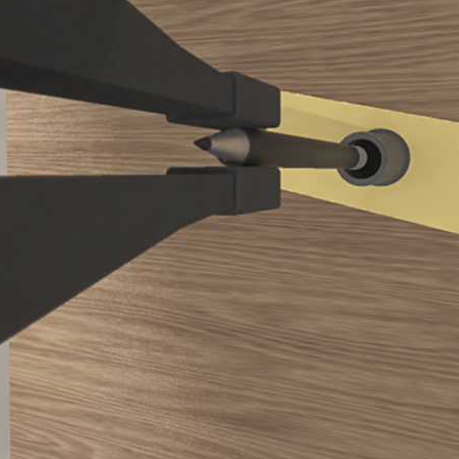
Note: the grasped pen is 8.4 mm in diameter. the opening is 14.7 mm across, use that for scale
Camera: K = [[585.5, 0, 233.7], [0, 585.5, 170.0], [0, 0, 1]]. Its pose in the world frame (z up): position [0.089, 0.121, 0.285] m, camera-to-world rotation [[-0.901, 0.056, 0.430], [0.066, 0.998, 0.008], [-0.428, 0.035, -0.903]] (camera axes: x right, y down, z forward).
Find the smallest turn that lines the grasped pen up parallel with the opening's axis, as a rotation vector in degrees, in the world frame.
[-2, 0, 0]

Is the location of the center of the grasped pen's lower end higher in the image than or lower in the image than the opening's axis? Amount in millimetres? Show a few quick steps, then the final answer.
Leading end at [356, 157], opening at [361, 159]
Gap along the axis ≈ 1.2 mm
Pushed straight in, it lands at [356, 157]
Its miss has a component of 1.3 px up in the image
Scale that way ≈ 2.77 px/mm
Offset = 1.3 / 2.77 = 0.5 mm
=> higher, 0.5 mm

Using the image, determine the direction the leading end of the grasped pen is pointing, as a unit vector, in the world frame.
[0.01, 0.04, -1.00]

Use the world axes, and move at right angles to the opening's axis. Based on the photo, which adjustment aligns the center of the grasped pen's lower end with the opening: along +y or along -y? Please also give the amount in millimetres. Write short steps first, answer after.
Move right ≈ 1.6 mm, along [-1.00, 0.07, 0.00]
Move down in the image ≈ 0.5 mm, along [0.07, 1.00, 0.00]
y: 1.6 × 0.07 + 0.5 × 1.0 = 0.6 mm
=> +y, 0.6 mm

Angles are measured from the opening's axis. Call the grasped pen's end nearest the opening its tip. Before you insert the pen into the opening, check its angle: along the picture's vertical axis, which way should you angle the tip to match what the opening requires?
Up

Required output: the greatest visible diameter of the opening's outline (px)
41 px

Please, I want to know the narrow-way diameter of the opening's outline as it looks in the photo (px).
40 px

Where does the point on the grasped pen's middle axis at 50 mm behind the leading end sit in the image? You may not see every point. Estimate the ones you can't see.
[314, 153]

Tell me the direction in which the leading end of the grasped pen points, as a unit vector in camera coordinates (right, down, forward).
[0.42, 0.00, 0.91]

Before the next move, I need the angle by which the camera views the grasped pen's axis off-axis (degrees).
13°

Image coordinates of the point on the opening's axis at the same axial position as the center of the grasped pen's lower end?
[360, 159]

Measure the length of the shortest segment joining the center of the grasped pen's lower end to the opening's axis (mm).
1.7 mm
